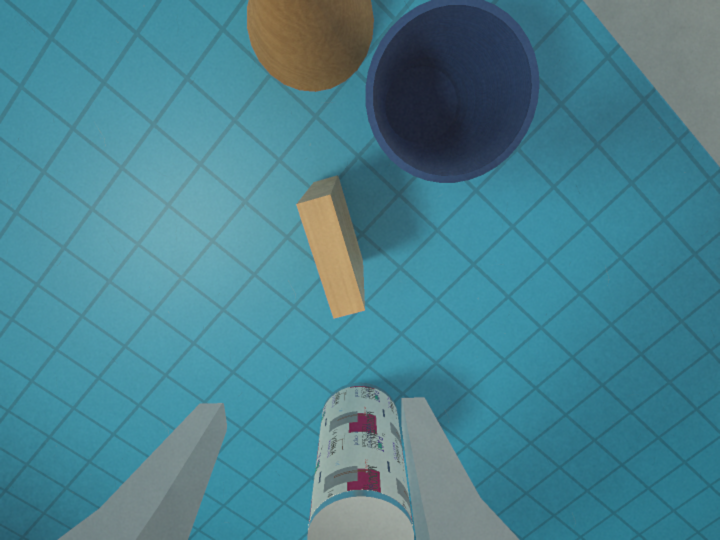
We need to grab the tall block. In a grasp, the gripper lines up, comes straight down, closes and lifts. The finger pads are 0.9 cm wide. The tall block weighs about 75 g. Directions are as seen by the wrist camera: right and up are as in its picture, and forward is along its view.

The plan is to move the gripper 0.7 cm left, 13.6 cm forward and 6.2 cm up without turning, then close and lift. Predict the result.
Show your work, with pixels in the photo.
Open fingertips: (284, 233) and (367, 230)
Their height above the table: 7.6 cm
Way in: clear.
The fingers overlap it by 2.1 cm from their tips.
Width at the pads: 2.2 cm
Once gripped, the pads press on it head-on.
Weight: about 75 g
Center of mass: (336, 238), 1.1 cm horizontally from the middle of where it's gripped
The pads can hold that.
Answer: It's held firmly, and lifts cleanly.
